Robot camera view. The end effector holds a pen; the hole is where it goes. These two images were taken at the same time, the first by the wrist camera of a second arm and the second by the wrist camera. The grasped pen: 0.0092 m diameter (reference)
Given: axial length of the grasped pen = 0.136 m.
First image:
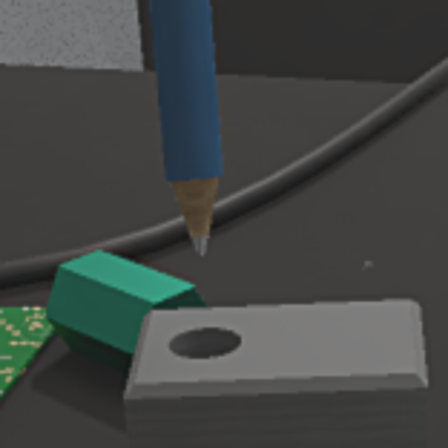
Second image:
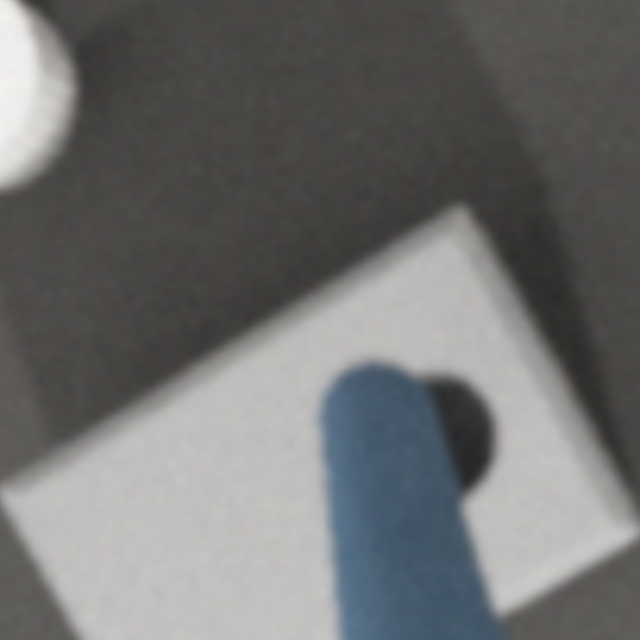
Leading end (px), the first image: (201, 255)
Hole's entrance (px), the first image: (205, 343)
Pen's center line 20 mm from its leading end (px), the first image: (190, 123)
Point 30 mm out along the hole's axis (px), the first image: (190, 166)
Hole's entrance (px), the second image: (429, 440)
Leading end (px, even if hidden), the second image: (370, 392)
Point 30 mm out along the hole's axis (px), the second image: (395, 436)
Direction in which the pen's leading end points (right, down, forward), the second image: [0.02, -0.37, 0.93]
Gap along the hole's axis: 17.4 mm
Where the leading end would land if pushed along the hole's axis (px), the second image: (391, 397)
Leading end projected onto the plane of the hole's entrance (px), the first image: (209, 355)
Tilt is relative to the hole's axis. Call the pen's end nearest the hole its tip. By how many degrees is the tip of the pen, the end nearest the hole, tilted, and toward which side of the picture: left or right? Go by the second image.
8° to the left
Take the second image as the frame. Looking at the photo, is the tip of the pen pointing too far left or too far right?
It's pointing too far left.
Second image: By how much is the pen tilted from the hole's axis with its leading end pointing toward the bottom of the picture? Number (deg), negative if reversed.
-11
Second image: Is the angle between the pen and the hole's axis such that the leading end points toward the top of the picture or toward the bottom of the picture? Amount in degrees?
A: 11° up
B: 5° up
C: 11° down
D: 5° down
A
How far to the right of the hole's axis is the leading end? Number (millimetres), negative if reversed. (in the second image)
-3.5
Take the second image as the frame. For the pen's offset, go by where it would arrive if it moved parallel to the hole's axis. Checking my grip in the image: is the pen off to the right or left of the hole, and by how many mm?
Left, 3.5 mm
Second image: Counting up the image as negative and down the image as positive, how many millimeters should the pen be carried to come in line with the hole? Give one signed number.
+3.8 mm
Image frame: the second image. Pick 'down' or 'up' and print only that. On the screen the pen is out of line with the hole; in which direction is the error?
up
